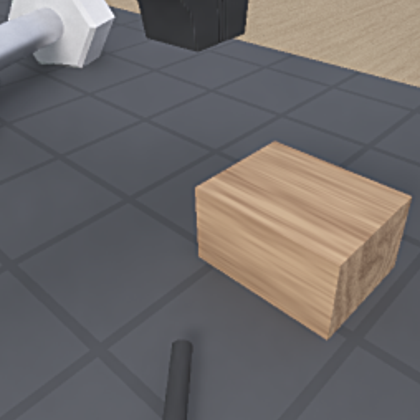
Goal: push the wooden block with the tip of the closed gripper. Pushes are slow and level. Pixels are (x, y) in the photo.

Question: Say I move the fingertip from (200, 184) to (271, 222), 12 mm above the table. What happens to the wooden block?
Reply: It slides along with almost no turn.
